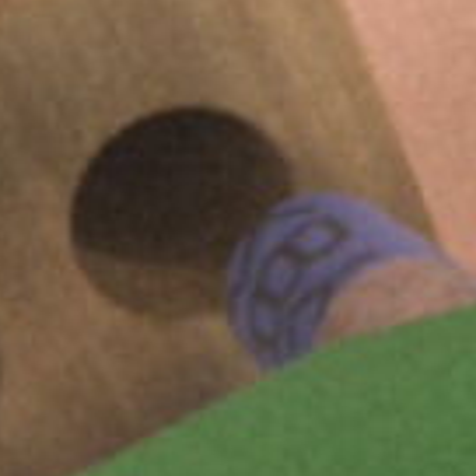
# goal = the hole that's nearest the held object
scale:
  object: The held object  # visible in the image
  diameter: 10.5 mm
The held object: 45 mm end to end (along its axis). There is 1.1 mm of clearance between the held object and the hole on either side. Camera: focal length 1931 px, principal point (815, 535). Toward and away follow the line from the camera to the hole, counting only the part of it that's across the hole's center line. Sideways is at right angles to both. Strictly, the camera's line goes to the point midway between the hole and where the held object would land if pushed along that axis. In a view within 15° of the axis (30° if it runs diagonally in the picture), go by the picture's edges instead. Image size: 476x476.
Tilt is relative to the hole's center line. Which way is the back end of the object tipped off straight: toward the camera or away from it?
The back end is tipped toward the camera.
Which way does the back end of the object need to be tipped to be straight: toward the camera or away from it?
The back end needs to be tipped away from the camera.
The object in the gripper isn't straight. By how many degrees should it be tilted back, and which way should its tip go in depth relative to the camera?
4°, tip toward the camera
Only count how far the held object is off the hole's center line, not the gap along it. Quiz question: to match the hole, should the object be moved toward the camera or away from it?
Toward it
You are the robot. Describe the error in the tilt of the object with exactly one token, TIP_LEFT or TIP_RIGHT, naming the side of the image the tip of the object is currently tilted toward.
TIP_LEFT
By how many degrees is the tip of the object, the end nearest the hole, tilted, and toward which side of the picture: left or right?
4° to the left
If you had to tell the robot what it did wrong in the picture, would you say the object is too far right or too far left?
I'd say it's too far right.
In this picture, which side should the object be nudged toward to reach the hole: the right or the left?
It should be nudged toward the left.
